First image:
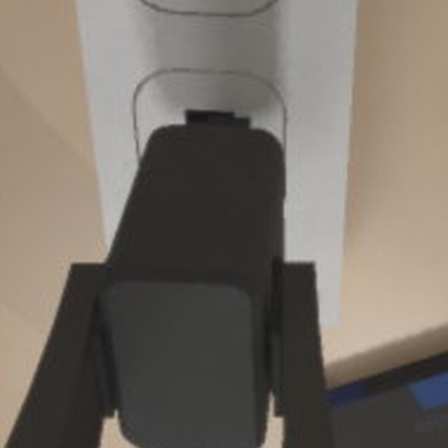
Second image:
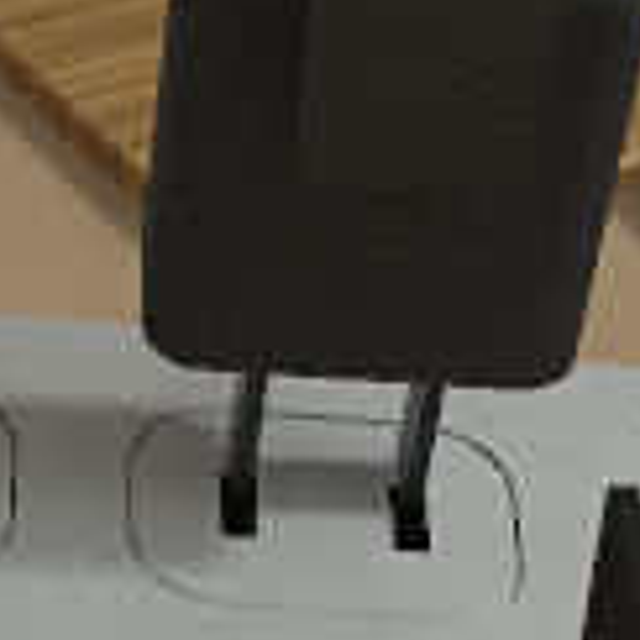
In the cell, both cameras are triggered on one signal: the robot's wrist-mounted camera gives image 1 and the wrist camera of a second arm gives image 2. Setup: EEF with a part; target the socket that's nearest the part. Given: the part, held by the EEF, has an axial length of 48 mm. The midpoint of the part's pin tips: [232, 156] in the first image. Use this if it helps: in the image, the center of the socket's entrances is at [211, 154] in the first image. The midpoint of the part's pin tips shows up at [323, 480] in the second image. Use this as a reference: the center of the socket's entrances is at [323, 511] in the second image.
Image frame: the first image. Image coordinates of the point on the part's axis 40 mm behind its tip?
[195, 327]
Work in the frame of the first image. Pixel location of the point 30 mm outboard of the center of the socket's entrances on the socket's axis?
[180, 276]
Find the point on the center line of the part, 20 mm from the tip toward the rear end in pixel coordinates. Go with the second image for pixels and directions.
[360, 260]
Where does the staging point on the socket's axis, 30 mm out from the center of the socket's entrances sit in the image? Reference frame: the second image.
[386, 172]
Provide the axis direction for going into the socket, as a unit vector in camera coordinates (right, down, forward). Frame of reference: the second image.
[-0.07, 0.75, 0.66]
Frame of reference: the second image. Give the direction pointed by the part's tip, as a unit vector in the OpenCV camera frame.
[-0.06, 0.75, 0.66]
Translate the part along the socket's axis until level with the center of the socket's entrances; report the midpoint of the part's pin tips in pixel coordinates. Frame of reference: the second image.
[322, 482]
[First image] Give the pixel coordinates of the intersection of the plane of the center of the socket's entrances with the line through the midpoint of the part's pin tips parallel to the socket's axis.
[232, 155]
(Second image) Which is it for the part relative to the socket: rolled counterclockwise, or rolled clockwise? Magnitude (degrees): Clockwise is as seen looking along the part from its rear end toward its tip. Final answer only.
counterclockwise, 1°
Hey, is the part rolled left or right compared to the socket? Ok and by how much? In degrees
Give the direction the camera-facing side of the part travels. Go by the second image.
right, 1°
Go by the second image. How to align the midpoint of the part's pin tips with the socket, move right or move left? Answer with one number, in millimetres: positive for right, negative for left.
0
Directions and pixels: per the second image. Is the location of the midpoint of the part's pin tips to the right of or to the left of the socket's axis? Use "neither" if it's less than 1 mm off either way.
neither
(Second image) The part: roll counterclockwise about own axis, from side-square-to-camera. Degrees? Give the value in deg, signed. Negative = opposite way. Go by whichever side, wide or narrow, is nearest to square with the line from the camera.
+9
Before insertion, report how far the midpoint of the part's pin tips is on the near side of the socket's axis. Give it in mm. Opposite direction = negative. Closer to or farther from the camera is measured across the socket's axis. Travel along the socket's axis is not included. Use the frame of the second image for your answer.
-3
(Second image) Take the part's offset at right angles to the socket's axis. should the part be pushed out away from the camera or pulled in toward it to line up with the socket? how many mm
pulled in toward the camera, 3 mm
